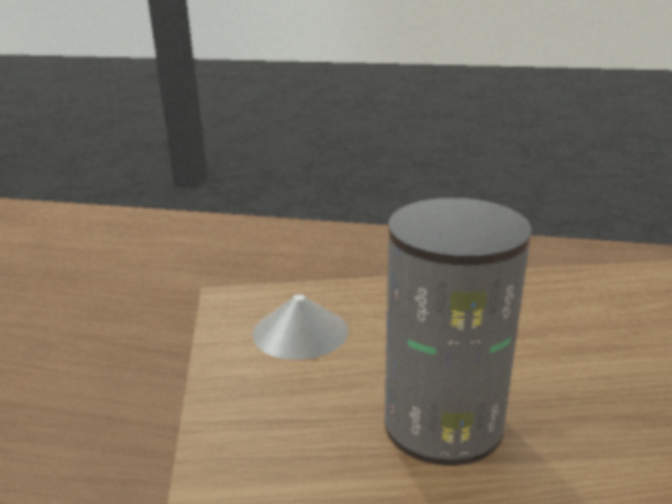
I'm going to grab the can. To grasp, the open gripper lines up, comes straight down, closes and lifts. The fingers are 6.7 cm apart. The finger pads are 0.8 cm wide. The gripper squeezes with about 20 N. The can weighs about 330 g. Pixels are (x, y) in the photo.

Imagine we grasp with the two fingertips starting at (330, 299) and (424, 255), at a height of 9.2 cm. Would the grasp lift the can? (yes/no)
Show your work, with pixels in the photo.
Way in: a finger hits the can at (424, 202).
Answer: no
